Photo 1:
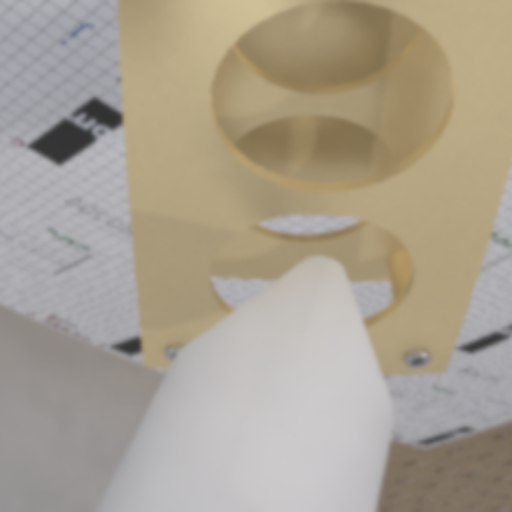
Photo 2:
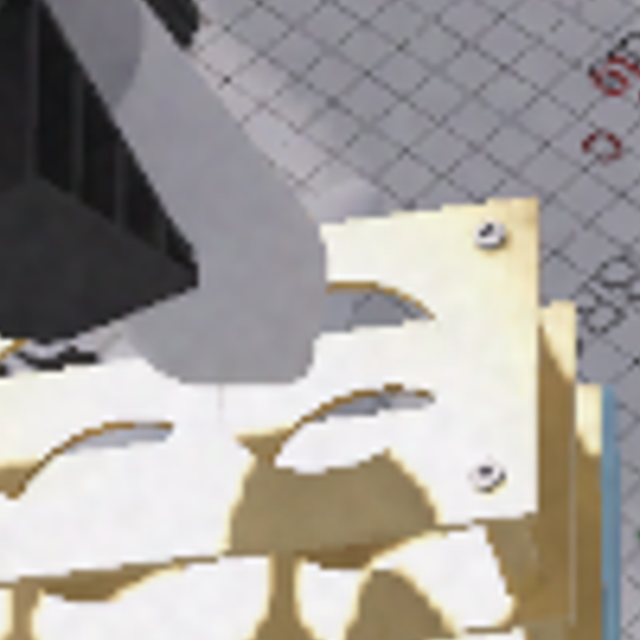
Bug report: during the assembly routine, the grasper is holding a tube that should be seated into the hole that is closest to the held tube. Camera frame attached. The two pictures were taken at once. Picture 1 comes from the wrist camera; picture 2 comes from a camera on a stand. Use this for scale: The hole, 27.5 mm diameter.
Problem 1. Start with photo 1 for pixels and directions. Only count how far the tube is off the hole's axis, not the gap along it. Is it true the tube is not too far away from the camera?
Yes
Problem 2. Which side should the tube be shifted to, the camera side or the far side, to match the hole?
The far side, 4.5 mm.
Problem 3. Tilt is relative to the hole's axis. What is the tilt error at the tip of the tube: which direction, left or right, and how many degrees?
Right, 13.8°
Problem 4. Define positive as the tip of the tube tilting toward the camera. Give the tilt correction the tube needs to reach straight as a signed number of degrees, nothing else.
6.3
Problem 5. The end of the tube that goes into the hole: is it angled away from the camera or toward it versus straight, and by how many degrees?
Away from the camera, 6.3°
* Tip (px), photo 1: (322, 272)
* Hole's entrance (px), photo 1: (312, 281)
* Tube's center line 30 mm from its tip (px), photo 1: (260, 457)
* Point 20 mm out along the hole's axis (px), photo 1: (317, 404)
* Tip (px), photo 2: (288, 361)
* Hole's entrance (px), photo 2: (331, 373)
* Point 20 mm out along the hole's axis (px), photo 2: (289, 265)
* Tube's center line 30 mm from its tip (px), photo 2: (200, 256)
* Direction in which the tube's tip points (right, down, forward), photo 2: [0.25, 0.42, 0.87]
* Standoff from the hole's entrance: 2.2 mm
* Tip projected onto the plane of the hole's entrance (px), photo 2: (293, 373)
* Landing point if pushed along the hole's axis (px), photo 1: (321, 260)
